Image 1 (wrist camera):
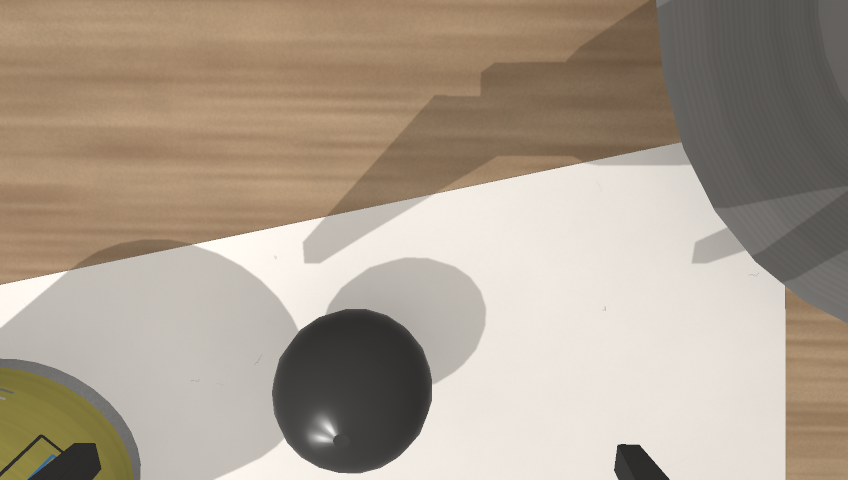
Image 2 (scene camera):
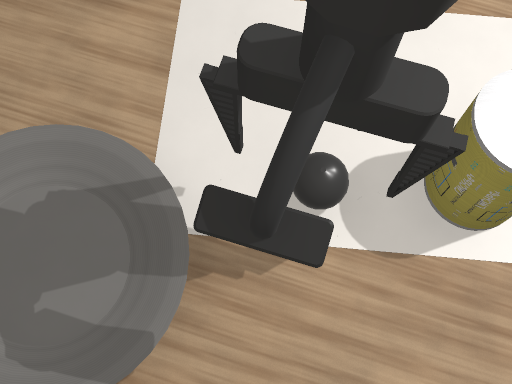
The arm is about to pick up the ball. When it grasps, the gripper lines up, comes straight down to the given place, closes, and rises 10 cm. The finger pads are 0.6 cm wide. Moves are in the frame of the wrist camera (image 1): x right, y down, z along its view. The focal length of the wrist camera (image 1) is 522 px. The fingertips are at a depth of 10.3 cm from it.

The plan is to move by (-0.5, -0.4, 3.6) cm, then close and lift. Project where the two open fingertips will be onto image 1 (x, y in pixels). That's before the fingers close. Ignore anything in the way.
(164, 387) and (547, 387)

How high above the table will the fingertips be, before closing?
2.5 cm

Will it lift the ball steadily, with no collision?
Yes

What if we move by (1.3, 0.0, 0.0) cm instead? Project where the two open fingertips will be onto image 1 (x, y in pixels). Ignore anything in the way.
(166, 455) and (683, 457)

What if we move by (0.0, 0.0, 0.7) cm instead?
(120, 441) and (602, 442)
